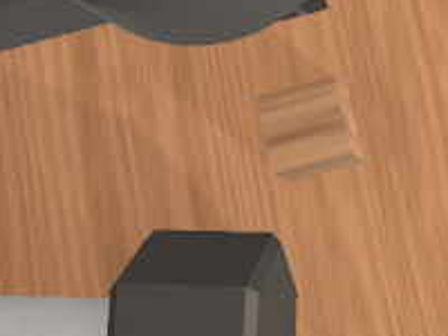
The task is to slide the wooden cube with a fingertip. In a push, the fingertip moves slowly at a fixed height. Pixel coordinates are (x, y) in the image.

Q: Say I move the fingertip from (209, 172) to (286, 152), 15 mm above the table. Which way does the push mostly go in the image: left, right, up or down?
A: right

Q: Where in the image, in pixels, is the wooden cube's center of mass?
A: (311, 130)

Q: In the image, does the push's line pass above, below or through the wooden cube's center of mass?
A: Below it

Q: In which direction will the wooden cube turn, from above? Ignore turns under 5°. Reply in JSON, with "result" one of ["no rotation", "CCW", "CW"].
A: {"result": "CCW"}
